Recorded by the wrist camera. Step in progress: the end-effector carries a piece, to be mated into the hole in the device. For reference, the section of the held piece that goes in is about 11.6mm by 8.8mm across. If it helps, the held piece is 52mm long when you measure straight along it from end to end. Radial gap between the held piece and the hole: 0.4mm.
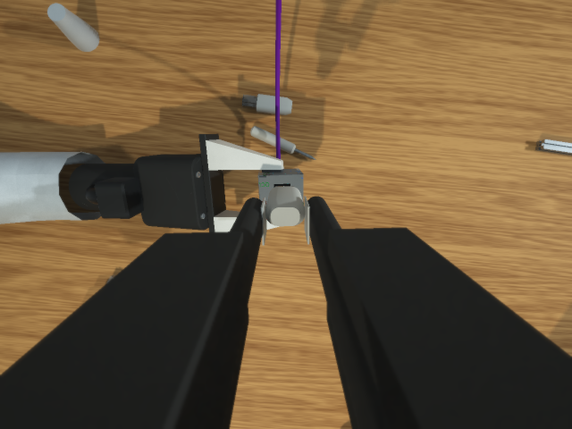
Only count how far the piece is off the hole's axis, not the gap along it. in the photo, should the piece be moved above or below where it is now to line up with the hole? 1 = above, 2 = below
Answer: 2
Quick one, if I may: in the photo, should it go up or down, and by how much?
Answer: Down, 6.2 mm
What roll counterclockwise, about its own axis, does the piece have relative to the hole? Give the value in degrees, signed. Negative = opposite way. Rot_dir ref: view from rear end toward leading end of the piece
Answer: -1
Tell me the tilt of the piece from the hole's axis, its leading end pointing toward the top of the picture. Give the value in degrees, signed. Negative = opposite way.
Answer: 0
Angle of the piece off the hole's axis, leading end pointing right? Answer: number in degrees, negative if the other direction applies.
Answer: +3
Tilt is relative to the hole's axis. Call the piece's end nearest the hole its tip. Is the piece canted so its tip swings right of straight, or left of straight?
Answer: Right
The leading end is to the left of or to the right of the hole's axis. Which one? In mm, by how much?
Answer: Left, 0.6 mm
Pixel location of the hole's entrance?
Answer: [282, 188]
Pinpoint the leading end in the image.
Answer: [284, 191]
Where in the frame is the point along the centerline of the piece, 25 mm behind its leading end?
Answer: [284, 201]
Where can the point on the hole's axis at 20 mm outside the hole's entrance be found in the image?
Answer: [283, 194]
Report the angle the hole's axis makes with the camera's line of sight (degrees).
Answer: 12 degrees
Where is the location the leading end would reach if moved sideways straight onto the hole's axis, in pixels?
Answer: [285, 201]
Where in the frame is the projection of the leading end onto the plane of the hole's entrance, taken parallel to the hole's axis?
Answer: [281, 180]
